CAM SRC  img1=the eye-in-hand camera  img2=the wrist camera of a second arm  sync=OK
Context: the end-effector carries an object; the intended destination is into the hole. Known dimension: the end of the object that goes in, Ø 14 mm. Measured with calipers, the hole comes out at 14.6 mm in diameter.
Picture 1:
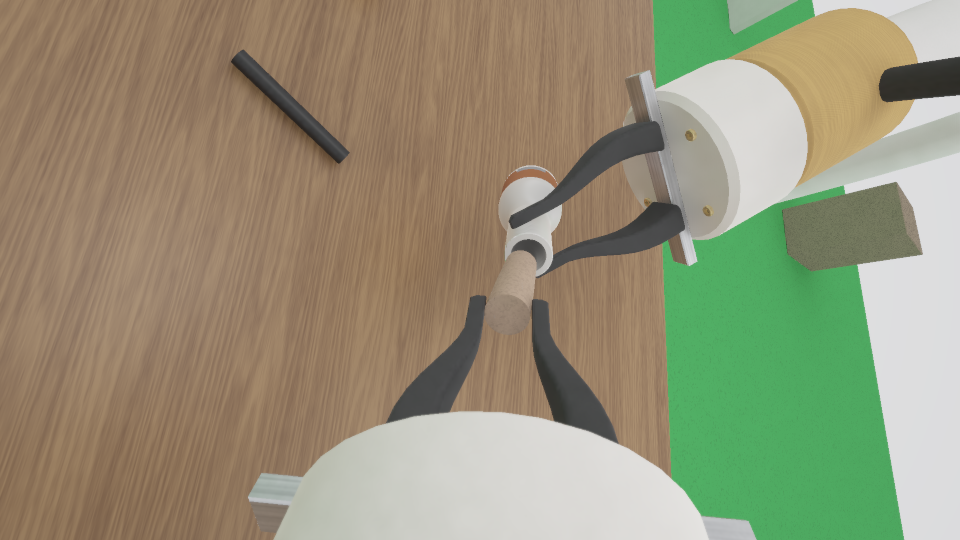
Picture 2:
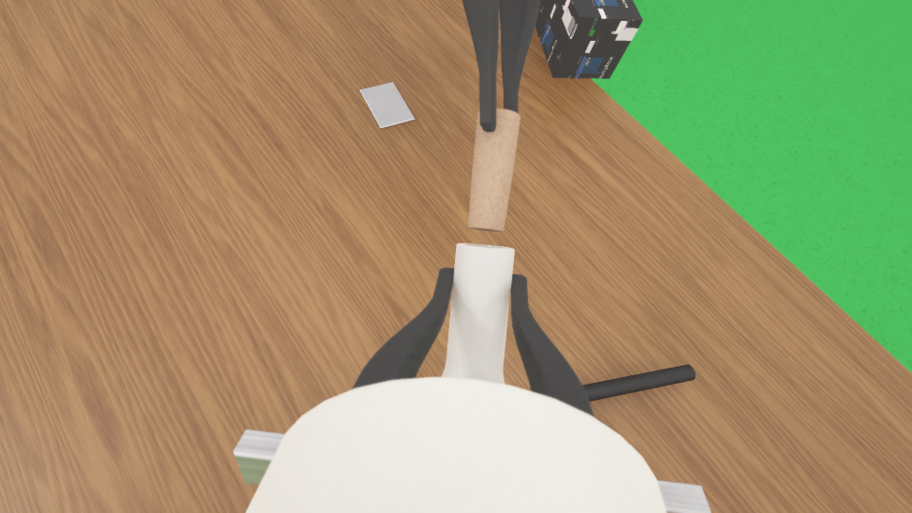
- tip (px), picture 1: (520, 264)
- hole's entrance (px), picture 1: (528, 256)
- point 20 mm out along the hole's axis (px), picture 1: (527, 276)
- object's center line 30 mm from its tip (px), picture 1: (510, 300)
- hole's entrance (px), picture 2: (485, 246)
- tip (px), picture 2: (485, 229)
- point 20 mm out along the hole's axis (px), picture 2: (491, 187)
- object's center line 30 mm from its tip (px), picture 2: (495, 143)
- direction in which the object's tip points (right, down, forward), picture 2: [-0.12, 0.99, 0.00]
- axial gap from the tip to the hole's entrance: 5.5 mm
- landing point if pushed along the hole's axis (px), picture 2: (484, 245)
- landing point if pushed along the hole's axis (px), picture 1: (521, 259)

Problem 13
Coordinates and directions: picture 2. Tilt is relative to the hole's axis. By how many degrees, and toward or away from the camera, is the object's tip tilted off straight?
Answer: 5 degrees, toward the camera.

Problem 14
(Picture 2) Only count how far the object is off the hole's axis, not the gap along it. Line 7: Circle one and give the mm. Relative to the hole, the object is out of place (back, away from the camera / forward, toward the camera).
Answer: Back, away from the camera, 3.2 mm

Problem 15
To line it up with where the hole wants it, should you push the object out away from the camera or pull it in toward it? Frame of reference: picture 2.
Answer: Pull in
